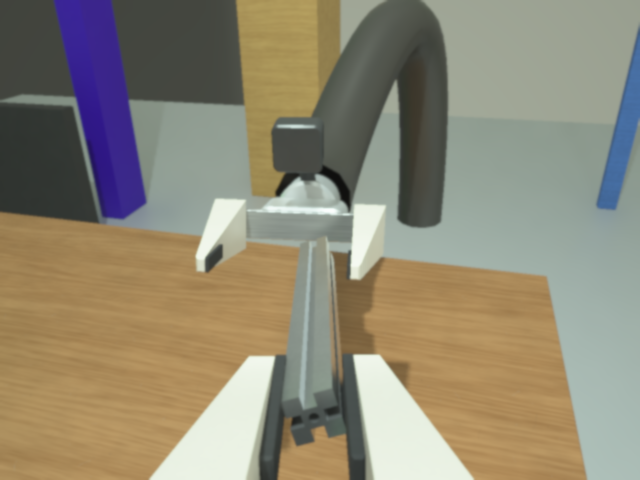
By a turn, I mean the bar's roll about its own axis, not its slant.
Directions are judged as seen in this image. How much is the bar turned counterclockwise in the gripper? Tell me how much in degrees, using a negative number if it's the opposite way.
16

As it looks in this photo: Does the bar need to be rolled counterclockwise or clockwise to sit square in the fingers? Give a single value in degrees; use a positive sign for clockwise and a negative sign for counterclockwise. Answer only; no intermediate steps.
16

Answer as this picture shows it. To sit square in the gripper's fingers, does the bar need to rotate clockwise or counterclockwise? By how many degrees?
16° clockwise

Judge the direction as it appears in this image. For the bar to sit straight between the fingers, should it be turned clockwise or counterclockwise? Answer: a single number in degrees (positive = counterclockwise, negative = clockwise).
-16

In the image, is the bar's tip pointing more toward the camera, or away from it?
Away
